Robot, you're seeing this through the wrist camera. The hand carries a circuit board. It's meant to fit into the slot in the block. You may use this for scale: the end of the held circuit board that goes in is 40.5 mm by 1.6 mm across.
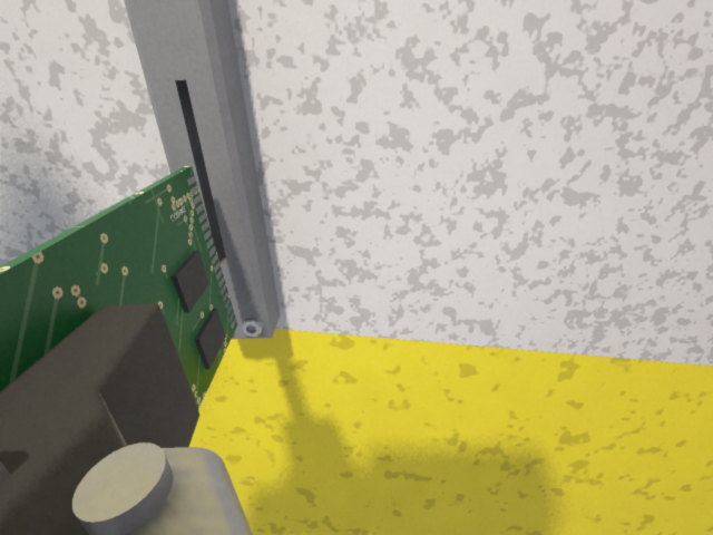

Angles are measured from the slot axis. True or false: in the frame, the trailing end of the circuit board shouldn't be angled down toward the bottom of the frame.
True
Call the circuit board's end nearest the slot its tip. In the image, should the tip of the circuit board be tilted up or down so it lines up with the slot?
down
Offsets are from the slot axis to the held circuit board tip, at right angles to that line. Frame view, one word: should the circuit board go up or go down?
up
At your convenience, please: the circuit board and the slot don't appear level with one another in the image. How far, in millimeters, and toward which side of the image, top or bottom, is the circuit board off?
Toward the bottom, 15 mm
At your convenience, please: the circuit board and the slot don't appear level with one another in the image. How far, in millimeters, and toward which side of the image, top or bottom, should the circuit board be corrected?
Toward the top, 15 mm
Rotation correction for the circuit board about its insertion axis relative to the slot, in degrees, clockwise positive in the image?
+2
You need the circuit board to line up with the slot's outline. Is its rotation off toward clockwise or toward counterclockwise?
It's off toward counterclockwise.
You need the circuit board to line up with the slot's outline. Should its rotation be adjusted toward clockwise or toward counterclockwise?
It should be adjusted toward clockwise.
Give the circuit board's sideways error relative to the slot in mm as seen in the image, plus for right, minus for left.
+2 mm
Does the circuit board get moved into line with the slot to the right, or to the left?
left
